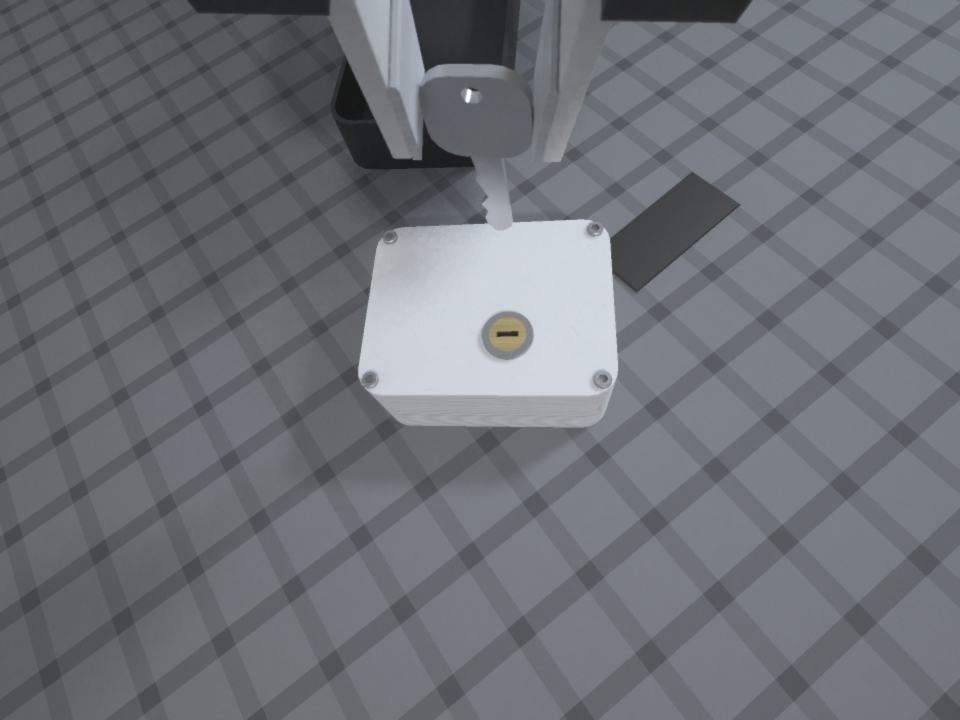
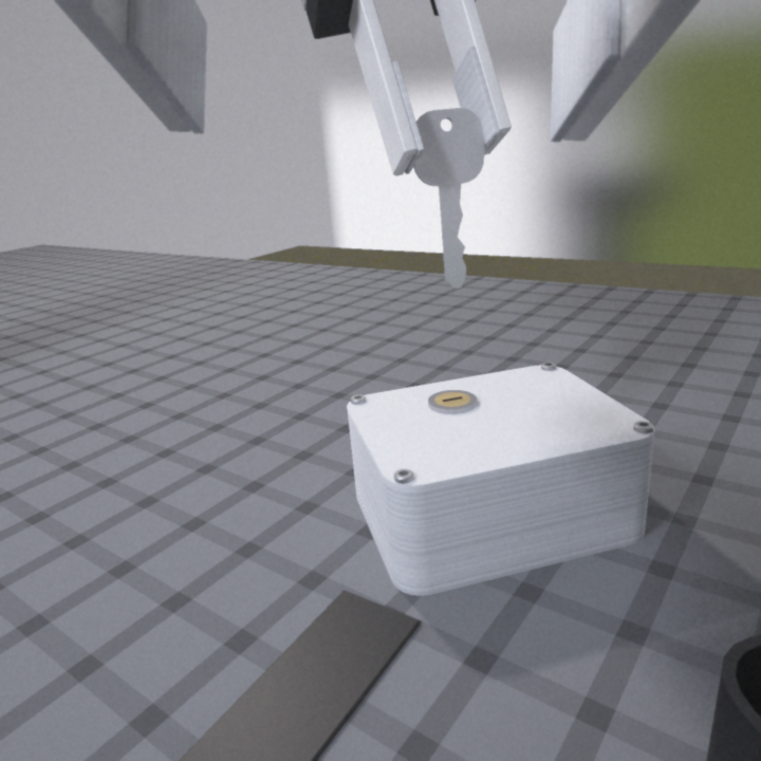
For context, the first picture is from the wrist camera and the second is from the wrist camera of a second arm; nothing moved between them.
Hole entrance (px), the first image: (507, 334)
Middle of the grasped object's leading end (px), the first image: (500, 227)
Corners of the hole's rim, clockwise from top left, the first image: (496, 331), (518, 331), (518, 336), (496, 336)
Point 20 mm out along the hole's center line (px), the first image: (502, 307)
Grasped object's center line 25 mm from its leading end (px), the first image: (489, 174)
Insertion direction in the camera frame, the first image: [0.13, 0.39, 0.91]
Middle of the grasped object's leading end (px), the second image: (457, 287)
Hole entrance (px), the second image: (452, 399)
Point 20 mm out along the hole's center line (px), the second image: (450, 350)
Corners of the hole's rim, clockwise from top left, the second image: (441, 400), (461, 396), (463, 398), (443, 402)
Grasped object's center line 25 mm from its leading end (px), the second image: (452, 211)
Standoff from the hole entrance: 46 mm
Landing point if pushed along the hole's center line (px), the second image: (461, 411)
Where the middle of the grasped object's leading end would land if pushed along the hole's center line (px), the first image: (511, 305)

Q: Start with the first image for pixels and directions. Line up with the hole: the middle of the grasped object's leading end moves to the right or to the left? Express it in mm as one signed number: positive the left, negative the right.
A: 3

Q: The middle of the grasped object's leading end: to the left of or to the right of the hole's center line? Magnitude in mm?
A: 3 mm right

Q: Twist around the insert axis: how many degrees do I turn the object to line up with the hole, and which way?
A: 8°, counterclockwise

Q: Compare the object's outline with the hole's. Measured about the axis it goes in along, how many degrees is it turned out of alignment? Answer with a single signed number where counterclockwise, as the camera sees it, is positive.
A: -8 degrees

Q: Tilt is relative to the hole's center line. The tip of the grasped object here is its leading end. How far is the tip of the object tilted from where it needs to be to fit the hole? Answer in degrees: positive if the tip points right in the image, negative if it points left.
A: +2°

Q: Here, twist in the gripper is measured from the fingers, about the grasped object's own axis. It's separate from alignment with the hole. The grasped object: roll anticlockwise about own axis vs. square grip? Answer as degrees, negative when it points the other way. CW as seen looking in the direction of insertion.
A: -8

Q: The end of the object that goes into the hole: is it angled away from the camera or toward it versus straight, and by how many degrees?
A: Away from the camera, 7°

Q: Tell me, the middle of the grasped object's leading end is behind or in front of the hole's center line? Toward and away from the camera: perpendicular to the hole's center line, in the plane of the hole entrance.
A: Behind
